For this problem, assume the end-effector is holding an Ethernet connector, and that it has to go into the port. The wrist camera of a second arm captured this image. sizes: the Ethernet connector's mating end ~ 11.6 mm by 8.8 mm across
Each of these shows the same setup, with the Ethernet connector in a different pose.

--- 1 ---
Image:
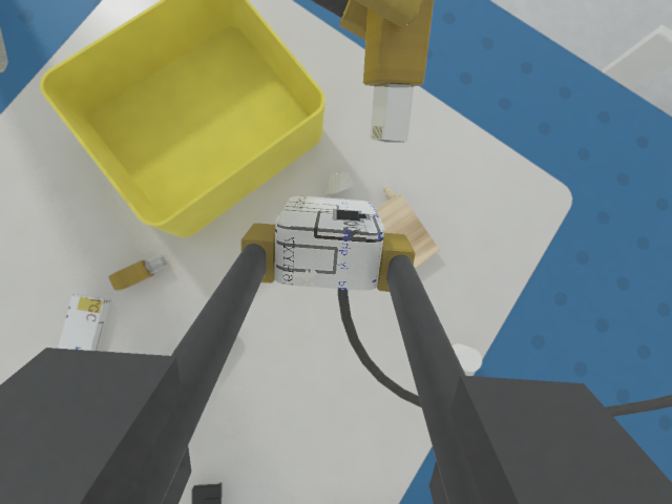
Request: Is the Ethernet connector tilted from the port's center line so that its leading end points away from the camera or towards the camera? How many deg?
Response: 1 deg away

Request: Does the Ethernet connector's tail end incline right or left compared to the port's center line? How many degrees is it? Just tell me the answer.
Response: 2 deg left

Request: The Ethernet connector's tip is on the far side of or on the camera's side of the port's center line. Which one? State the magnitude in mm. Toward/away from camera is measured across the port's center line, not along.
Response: 4.0 mm to the far side
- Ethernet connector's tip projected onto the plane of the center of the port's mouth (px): (377, 215)

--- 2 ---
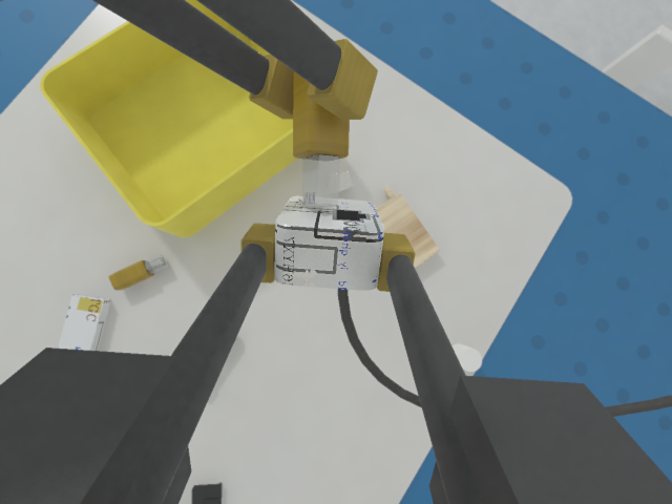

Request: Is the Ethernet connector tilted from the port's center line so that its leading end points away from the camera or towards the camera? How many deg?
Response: 13 deg towards

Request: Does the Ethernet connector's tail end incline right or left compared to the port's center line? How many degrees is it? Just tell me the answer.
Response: 3 deg left

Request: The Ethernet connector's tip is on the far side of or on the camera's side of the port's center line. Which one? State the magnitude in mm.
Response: 2.0 mm to the far side
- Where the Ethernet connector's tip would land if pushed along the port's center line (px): (318, 211)

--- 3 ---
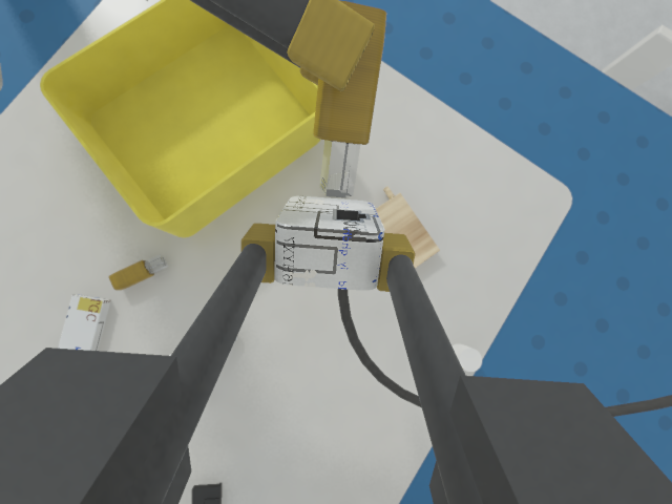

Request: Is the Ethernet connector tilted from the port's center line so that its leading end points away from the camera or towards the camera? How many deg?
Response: 0 deg

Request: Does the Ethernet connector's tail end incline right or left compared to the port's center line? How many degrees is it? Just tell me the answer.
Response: 3 deg right

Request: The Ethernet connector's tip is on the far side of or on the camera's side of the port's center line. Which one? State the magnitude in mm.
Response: 2.5 mm to the camera's side
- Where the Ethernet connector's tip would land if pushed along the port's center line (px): (331, 215)

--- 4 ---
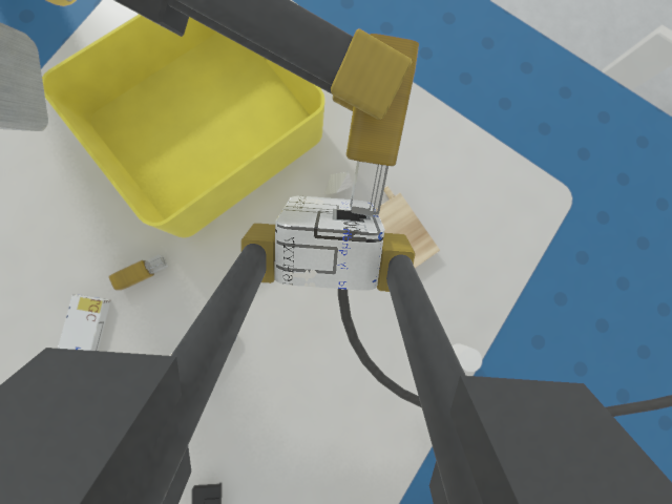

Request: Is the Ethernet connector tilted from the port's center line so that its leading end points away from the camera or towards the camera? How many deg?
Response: 2 deg towards

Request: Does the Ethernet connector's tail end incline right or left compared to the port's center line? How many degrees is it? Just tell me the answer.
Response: 4 deg right
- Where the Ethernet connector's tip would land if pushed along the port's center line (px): (360, 216)

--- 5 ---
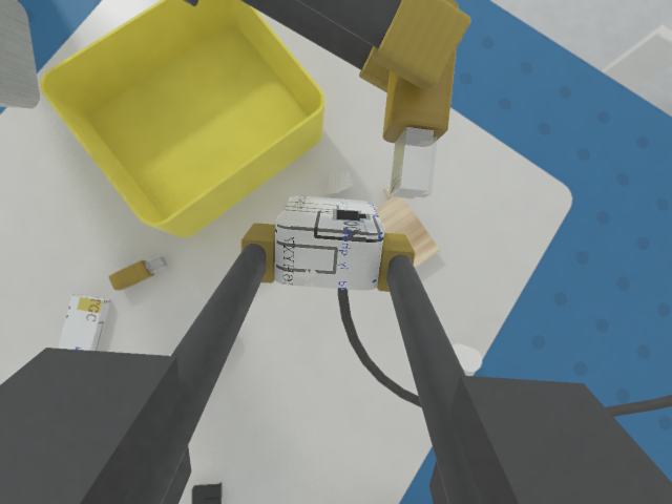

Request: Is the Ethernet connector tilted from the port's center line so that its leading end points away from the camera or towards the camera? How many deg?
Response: 21 deg towards

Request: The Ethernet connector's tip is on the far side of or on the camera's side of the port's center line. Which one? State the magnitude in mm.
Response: 14.9 mm to the camera's side
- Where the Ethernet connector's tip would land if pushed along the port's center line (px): (401, 234)

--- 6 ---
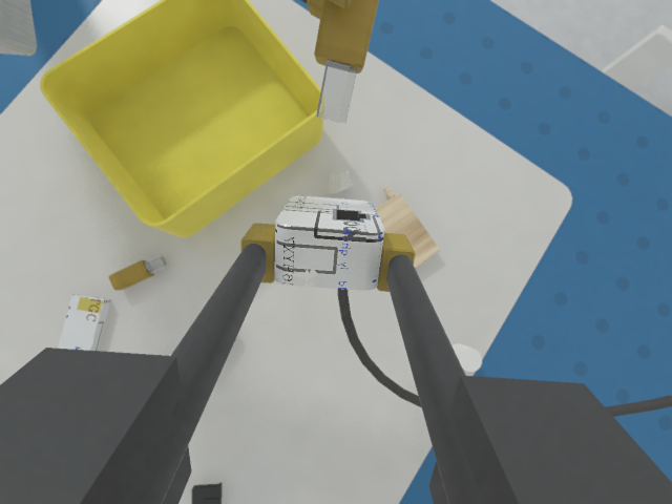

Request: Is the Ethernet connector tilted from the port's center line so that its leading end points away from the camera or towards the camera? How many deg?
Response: 0 deg

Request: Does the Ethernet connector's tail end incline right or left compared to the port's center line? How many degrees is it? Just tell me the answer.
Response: 8 deg right

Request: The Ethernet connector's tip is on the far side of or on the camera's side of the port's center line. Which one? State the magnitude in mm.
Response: 7.7 mm to the far side
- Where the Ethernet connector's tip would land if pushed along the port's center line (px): (322, 207)

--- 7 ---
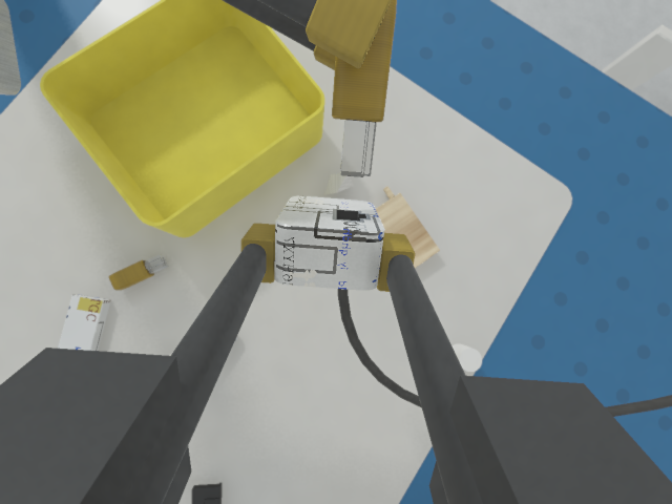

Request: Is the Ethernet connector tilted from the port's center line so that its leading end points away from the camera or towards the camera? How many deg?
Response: 0 deg

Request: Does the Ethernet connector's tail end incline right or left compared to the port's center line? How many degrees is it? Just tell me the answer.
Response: 0 deg

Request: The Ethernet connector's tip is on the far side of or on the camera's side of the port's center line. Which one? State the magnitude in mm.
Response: 0.0 mm
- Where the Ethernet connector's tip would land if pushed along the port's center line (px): (347, 215)
